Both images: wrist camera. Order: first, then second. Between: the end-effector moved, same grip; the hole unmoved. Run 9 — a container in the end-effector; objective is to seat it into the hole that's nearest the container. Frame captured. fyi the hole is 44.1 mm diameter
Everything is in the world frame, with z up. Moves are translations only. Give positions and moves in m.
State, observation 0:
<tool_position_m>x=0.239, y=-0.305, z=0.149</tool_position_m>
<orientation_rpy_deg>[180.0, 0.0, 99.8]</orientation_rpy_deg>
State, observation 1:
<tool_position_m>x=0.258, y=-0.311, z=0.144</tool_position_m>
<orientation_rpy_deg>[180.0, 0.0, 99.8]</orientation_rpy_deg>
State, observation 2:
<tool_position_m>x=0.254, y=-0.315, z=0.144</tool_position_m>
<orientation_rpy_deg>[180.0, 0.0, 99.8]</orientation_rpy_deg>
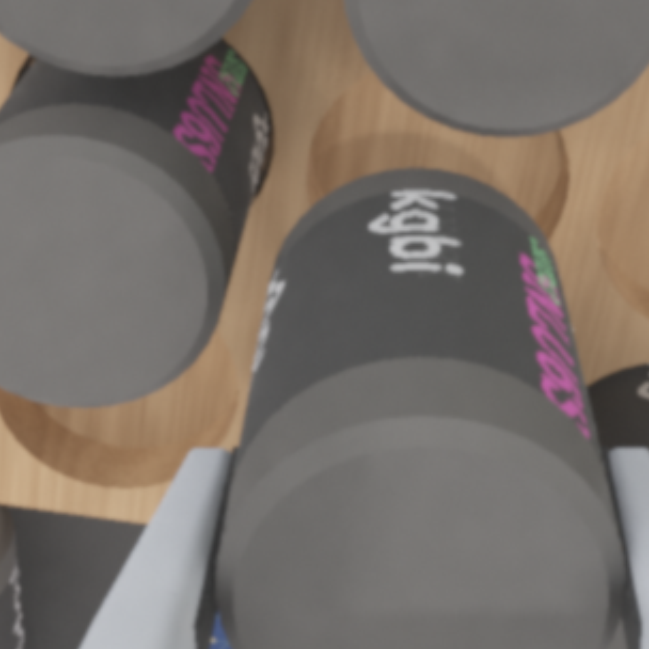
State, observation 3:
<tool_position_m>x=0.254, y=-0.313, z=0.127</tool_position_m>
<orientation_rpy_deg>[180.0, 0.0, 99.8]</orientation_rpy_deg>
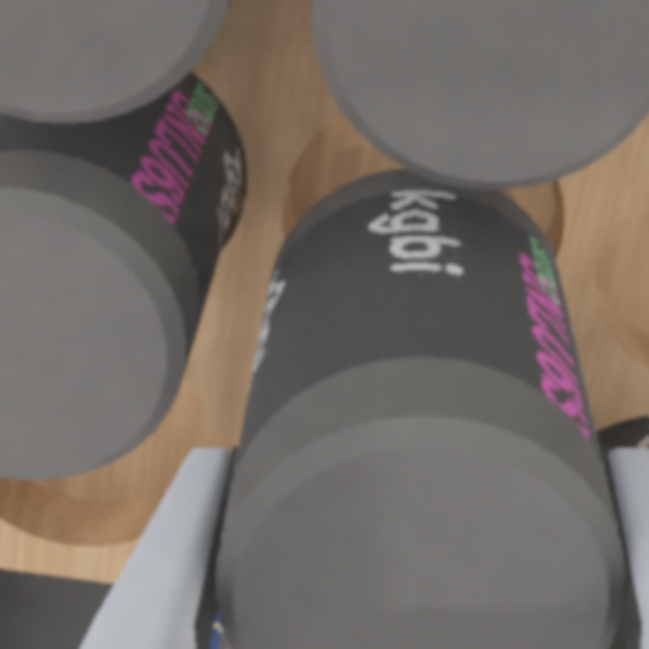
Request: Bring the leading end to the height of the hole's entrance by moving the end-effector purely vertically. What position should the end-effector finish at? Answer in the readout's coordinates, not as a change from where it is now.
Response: x=0.254, y=-0.313, z=0.105

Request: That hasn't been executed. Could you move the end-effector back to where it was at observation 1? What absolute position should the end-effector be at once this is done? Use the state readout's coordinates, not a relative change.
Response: x=0.258, y=-0.311, z=0.144
